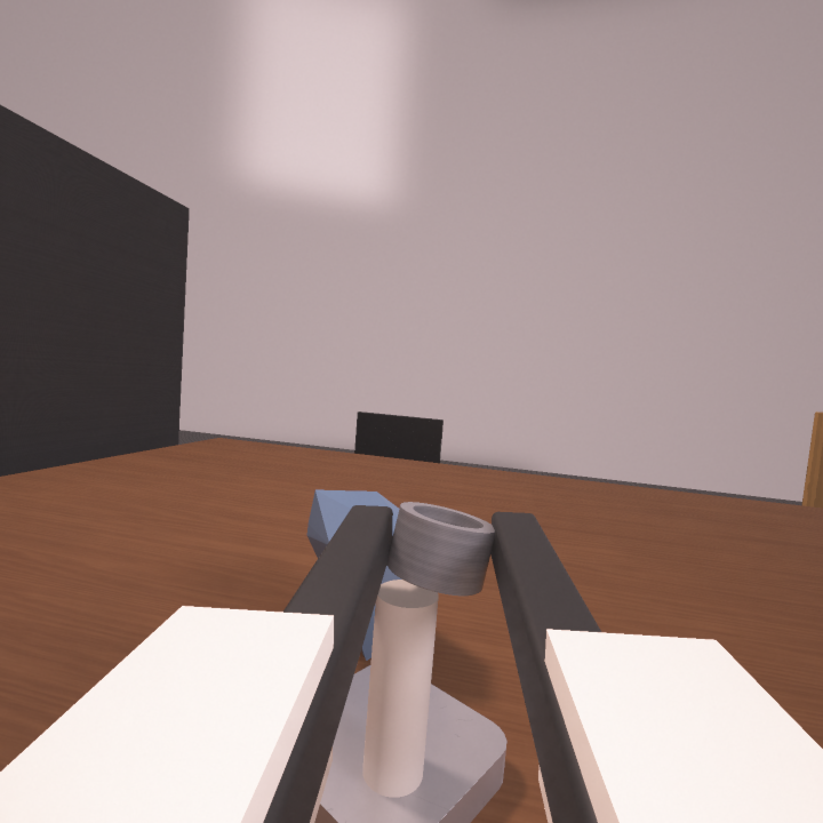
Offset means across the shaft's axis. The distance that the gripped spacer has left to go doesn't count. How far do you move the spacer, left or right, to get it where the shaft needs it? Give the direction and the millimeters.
6.6 mm left
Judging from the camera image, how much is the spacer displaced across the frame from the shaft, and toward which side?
6.6 mm toward the right
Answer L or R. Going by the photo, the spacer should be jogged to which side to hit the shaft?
L
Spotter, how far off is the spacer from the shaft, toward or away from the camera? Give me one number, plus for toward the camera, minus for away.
+2.9 mm
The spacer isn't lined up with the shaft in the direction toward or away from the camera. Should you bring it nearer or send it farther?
Farther
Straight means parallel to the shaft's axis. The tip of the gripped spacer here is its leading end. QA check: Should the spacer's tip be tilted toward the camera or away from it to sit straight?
The tip should be tilted 5° away from the camera.
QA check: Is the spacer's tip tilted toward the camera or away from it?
The tip is tilted 5° toward the camera.
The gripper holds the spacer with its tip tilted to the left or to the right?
The tip is tilted to the left.
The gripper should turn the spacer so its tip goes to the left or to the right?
So the tip goes to the right.
